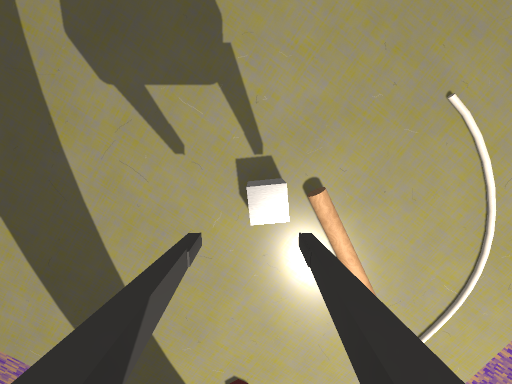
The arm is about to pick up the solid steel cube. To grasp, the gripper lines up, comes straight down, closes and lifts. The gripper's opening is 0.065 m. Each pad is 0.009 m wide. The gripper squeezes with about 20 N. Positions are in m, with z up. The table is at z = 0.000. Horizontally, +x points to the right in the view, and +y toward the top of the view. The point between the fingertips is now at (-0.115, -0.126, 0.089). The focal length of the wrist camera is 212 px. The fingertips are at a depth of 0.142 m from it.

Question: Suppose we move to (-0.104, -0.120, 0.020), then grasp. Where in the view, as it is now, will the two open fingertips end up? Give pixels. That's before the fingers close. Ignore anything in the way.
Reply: (229, 205) and (295, 205)

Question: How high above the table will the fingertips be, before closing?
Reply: 0.020 m

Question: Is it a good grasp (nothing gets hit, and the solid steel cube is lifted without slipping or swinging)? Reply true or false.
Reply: true

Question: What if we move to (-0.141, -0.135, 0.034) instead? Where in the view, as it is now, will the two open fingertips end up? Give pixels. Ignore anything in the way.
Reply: (188, 224) and (258, 224)
